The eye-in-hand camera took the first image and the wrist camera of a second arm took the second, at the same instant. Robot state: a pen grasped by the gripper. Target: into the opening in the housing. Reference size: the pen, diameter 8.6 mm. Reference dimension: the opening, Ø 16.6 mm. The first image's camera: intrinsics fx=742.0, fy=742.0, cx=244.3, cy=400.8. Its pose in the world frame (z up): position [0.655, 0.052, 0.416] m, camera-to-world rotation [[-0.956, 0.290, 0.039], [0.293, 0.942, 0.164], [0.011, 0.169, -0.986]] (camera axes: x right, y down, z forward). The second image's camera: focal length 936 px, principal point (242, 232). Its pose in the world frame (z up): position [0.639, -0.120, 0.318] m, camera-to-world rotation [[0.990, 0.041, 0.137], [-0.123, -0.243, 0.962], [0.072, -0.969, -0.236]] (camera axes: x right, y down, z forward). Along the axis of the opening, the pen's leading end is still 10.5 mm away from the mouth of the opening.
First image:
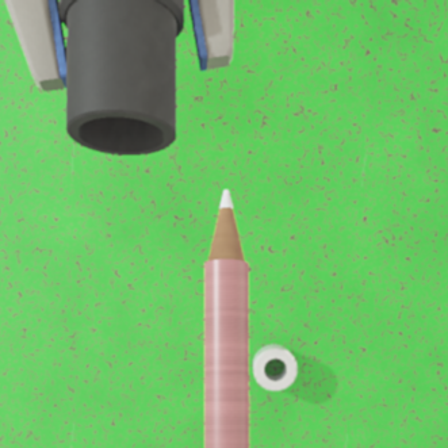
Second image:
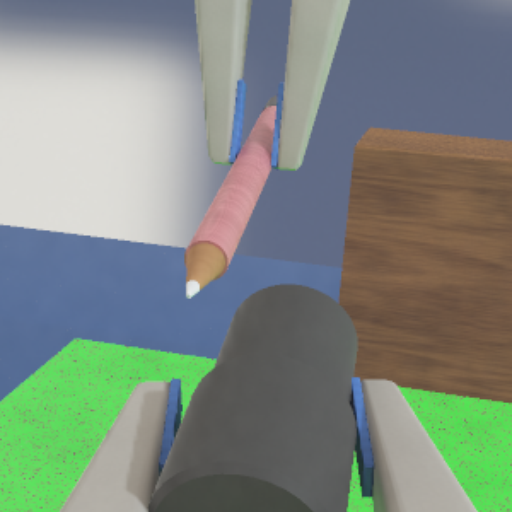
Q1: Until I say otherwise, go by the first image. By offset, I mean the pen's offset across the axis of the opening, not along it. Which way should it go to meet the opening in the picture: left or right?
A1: Left
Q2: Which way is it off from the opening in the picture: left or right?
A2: Right
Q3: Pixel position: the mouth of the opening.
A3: (121, 135)
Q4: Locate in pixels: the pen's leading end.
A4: (226, 190)
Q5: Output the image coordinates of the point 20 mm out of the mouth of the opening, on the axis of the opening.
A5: (121, 238)
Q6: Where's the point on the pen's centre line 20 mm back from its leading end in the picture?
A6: (226, 294)
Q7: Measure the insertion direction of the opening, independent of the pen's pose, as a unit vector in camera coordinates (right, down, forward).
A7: [0.00, -1.00, 0.05]
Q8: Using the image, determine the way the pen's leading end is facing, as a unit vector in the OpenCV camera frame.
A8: [0.00, -1.00, 0.03]
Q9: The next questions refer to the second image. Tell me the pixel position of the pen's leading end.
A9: (188, 296)
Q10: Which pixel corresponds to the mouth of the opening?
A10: (293, 339)
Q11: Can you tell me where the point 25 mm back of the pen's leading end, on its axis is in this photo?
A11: (217, 237)
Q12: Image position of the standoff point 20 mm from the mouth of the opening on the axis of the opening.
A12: (308, 281)
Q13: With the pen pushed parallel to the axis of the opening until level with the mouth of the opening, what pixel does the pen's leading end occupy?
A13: (173, 327)
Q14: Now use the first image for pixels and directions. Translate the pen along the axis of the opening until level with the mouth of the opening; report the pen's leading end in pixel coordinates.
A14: (226, 137)
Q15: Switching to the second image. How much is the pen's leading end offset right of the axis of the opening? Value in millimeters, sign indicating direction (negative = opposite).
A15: -19.2
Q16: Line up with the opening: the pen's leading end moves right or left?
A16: right
